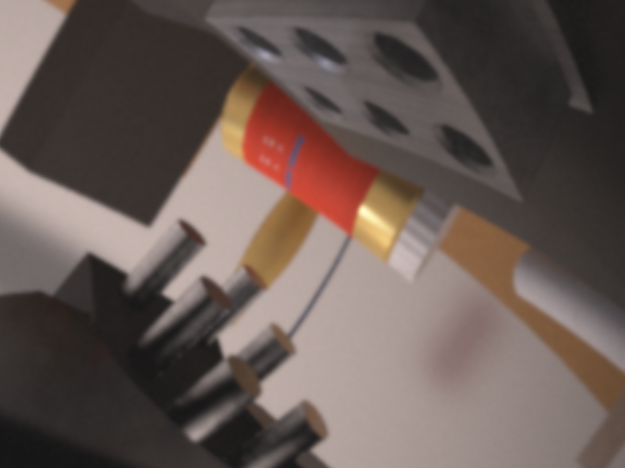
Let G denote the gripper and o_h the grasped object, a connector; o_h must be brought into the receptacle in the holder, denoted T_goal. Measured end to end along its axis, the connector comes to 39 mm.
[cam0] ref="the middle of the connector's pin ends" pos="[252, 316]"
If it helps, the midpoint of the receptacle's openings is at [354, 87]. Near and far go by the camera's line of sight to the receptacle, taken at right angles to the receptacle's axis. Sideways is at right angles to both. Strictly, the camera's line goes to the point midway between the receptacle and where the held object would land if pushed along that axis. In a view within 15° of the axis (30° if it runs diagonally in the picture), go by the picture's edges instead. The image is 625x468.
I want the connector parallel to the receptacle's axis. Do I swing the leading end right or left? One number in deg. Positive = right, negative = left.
-10
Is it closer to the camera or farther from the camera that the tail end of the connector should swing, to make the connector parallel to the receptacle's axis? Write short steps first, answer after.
If it were straight, the connector would be seen about 97° from end-on
It's seen about 108° from end-on
Its tail end leans 108 - 97 = 11° farther from the camera, so its leading end points closer to the camera
Answer: Closer
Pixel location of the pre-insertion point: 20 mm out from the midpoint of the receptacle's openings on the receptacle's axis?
[259, 240]
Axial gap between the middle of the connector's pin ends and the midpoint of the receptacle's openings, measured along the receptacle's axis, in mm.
27.2 mm
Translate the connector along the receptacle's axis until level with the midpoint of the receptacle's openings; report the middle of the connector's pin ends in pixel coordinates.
[381, 117]
